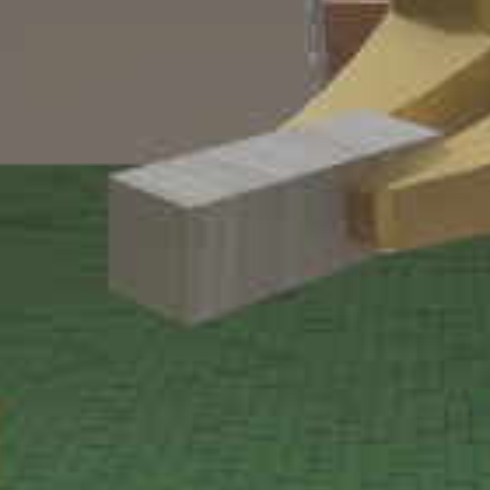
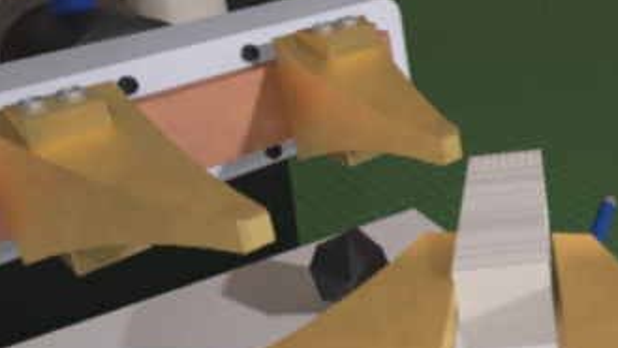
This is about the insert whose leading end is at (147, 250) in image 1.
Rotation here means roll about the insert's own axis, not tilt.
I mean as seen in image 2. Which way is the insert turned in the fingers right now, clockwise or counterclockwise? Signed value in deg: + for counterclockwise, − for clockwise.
7
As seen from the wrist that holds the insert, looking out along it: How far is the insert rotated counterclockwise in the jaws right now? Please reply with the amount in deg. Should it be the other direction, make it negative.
7
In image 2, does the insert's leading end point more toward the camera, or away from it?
away
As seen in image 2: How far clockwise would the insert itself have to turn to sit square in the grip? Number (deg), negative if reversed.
7
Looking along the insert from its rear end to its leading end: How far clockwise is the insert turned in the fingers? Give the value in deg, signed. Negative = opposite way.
-7
